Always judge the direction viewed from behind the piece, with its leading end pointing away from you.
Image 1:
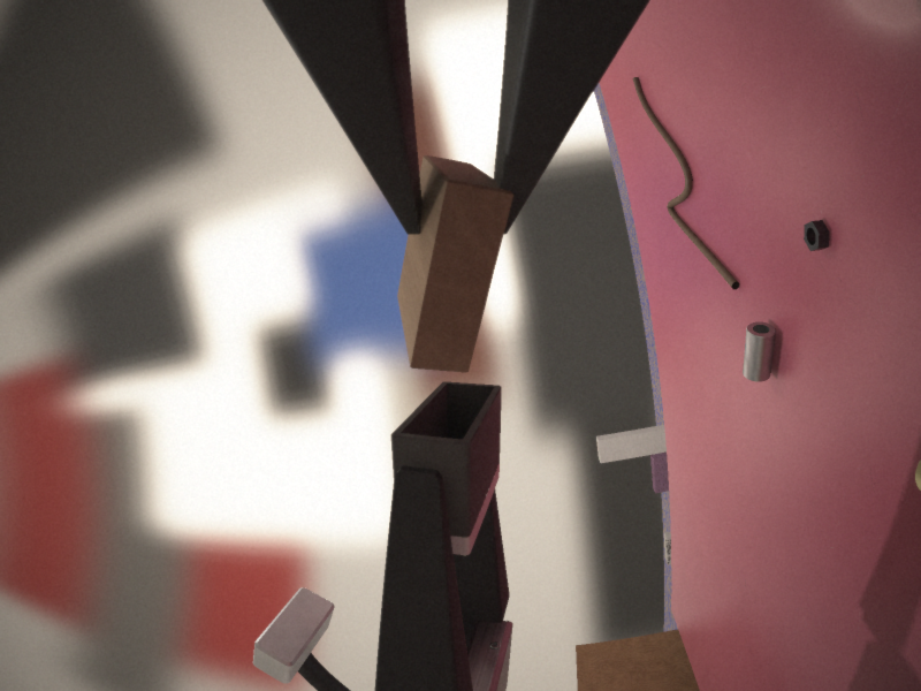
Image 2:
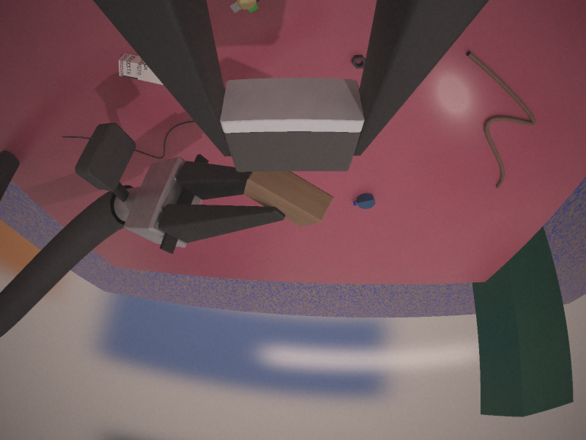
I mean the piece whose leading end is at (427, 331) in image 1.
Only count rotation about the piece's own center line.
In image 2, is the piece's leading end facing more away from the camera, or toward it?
toward

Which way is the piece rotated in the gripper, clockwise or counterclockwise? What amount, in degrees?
11° counterclockwise

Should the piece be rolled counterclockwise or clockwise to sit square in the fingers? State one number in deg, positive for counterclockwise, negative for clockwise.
-11
